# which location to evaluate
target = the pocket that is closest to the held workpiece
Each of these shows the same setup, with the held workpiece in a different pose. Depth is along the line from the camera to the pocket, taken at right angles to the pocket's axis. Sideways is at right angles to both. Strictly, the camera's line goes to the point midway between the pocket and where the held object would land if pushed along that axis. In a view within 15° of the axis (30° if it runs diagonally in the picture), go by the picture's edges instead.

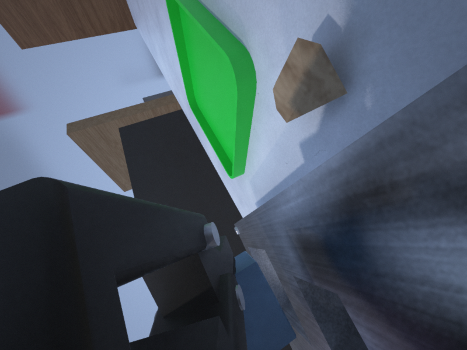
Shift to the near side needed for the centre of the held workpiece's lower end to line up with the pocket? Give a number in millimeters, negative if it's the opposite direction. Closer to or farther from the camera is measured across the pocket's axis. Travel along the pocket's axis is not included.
+1

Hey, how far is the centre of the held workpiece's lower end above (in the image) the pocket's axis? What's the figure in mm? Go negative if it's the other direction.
+19

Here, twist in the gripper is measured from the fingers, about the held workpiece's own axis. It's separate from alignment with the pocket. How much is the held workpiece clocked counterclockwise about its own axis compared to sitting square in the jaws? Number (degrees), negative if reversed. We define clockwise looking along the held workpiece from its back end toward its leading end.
+22

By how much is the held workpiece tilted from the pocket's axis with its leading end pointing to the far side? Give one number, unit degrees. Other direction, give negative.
-5
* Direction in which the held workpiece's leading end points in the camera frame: [0.87, -0.45, 0.19]

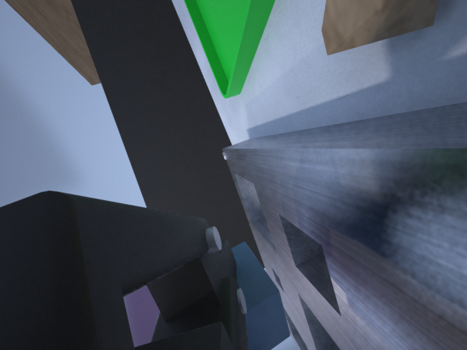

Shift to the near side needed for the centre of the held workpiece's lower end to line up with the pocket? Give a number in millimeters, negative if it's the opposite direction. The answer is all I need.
+1

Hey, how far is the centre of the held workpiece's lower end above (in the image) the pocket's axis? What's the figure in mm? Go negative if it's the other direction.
-2

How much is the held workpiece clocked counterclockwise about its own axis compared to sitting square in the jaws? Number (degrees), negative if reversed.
-13

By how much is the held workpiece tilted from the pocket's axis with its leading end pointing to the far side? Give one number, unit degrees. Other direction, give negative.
+4
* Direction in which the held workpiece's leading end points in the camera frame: [0.89, -0.38, 0.25]

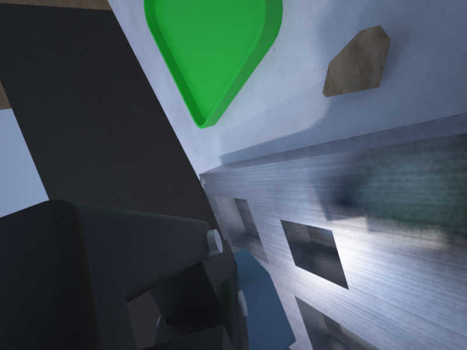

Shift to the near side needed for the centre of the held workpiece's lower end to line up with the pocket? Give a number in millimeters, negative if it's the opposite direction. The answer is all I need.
-5

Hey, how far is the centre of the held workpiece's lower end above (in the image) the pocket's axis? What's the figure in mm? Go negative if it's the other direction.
+1

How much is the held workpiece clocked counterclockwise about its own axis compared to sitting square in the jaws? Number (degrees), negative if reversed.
+8

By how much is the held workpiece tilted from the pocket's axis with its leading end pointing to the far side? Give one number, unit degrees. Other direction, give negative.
-12
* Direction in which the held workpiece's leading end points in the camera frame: [0.89, -0.38, 0.25]

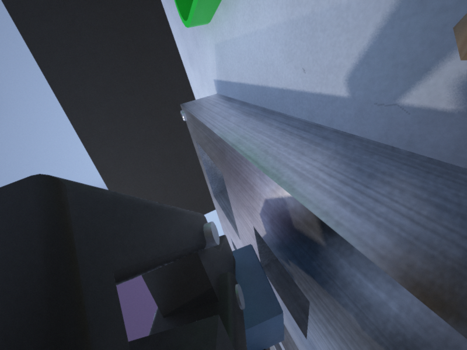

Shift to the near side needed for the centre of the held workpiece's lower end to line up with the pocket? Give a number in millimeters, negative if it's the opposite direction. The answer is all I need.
+6

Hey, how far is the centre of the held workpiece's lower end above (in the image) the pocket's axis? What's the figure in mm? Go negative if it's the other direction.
-1

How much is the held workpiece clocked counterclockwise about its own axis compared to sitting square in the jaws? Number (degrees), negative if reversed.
-24

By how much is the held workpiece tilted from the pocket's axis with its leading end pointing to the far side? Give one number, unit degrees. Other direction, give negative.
-2
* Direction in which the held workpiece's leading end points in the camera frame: [0.94, -0.30, 0.15]

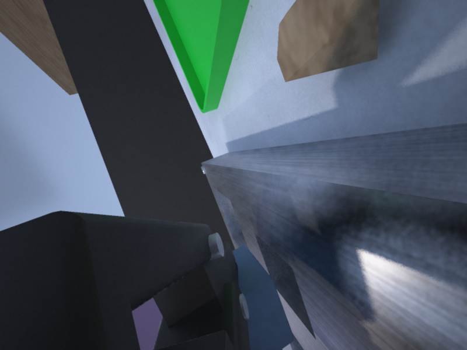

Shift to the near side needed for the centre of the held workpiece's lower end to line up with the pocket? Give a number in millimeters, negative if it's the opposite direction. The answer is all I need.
0

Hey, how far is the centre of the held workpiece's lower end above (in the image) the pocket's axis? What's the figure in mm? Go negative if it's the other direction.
0

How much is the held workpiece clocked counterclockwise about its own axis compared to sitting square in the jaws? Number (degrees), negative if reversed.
0

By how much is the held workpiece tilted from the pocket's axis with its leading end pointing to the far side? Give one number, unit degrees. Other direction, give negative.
0
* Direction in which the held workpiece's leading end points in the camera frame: [0.89, -0.37, 0.24]

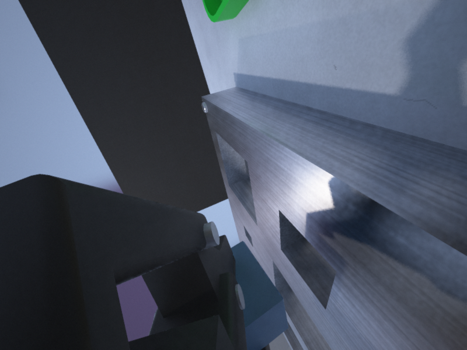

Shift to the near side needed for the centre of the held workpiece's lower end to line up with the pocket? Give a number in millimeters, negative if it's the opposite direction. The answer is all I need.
+2

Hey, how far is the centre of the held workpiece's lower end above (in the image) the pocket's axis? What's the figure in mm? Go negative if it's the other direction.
-1

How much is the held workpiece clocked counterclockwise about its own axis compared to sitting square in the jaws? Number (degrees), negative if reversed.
-24
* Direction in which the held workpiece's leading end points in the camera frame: [0.87, -0.43, 0.26]

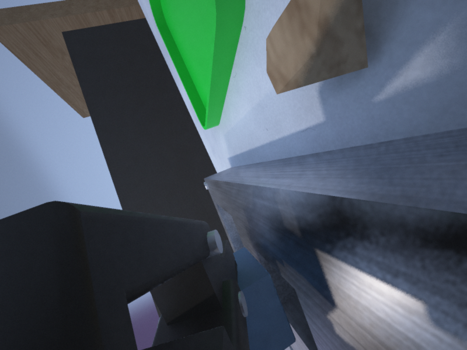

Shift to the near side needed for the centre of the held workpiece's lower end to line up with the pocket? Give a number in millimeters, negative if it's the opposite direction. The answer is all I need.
+2

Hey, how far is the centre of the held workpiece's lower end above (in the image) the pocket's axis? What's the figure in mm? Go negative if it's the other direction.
+6

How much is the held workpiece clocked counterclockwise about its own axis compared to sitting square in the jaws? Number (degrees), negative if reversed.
+7

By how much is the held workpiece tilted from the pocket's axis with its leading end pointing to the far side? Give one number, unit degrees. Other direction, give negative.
0
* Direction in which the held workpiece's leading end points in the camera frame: [0.89, -0.38, 0.25]

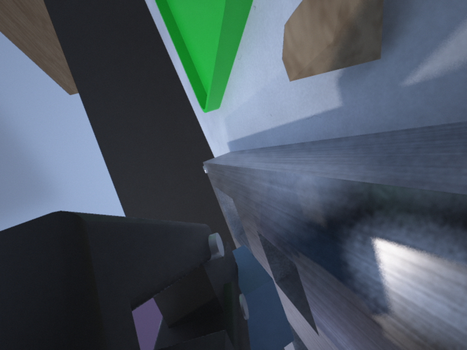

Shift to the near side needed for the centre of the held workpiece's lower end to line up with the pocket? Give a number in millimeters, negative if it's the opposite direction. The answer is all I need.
0

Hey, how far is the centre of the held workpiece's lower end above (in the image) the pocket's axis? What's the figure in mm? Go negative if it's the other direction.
0

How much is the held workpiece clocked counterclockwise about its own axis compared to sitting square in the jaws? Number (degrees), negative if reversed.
0

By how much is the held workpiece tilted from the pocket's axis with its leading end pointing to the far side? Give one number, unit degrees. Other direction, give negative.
0
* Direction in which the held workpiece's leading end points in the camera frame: [0.89, -0.38, 0.25]
